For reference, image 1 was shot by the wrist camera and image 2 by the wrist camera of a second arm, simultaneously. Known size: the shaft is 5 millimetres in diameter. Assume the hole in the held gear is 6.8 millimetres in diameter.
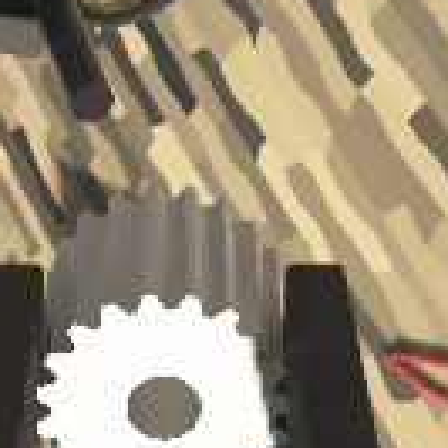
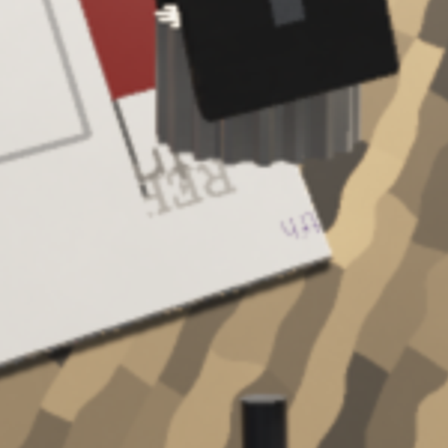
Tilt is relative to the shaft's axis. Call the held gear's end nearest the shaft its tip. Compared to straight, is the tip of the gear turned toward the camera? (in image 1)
No
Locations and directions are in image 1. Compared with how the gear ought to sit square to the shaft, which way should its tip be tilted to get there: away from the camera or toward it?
Toward it
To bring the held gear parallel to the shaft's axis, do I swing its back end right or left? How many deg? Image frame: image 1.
right, 16°
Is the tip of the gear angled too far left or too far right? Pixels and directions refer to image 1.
Too far right
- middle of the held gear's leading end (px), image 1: [164, 288]
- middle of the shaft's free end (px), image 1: [92, 103]
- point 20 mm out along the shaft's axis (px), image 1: [143, 232]
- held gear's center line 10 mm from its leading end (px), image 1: [164, 373]
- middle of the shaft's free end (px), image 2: [263, 397]
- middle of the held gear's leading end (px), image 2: [258, 135]
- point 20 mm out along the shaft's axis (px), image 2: [259, 203]
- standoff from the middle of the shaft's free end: 27.4 mm
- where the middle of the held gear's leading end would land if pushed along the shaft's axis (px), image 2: [264, 397]
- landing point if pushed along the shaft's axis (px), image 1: [92, 103]
